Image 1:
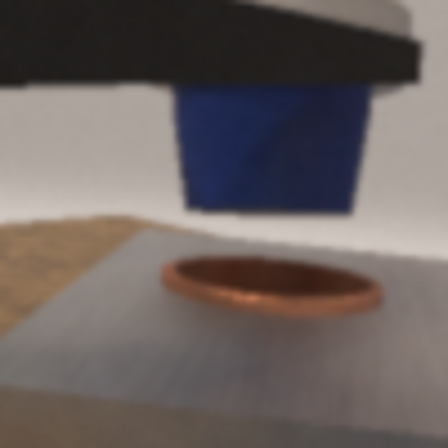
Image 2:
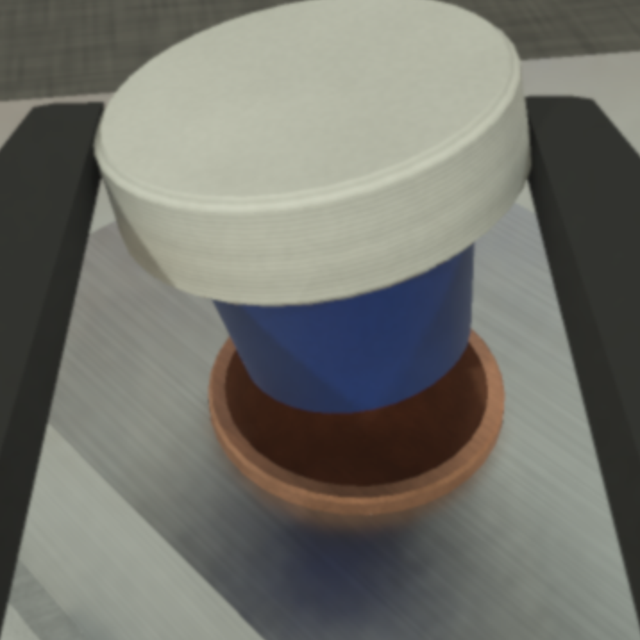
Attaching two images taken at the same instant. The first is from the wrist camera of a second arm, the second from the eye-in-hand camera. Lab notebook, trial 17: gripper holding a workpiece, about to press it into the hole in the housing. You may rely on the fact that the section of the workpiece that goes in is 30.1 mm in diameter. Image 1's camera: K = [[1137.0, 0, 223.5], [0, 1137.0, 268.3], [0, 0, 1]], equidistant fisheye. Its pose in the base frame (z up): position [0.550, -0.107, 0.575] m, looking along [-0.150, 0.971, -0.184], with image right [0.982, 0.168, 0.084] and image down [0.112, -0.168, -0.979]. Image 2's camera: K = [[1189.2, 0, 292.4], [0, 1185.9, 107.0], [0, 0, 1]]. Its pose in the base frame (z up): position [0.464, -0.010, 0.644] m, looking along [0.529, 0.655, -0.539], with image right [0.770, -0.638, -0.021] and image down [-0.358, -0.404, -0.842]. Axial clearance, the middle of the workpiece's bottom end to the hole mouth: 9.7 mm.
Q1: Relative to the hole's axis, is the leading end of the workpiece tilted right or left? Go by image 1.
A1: right
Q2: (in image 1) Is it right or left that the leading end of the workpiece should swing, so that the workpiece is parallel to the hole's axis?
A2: left
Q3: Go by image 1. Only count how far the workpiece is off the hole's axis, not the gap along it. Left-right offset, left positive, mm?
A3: 1.5 mm
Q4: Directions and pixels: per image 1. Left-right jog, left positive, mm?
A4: -1.5 mm
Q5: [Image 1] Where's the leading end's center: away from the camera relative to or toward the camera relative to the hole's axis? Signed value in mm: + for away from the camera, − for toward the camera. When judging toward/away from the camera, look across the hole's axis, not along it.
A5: -1.3
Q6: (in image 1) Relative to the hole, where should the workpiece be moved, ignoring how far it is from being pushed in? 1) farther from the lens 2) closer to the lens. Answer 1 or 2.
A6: 1
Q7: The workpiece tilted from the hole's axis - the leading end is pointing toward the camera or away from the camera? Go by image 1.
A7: toward
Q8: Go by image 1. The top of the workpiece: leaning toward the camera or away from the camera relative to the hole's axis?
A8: away
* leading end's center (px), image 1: (268, 213)
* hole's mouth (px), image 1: (273, 275)
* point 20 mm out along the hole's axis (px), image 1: (285, 145)
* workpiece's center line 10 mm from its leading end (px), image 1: (270, 147)
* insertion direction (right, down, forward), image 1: [-0.08, 0.98, 0.18]
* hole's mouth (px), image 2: (355, 380)
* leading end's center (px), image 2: (356, 331)
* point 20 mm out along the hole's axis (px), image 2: (357, 246)
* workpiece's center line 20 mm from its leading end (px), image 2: (322, 179)
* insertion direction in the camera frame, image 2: [0.02, 0.84, 0.54]
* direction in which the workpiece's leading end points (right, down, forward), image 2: [0.20, 0.87, 0.46]
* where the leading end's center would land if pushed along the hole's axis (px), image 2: (355, 393)
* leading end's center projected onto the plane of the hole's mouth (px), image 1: (262, 276)
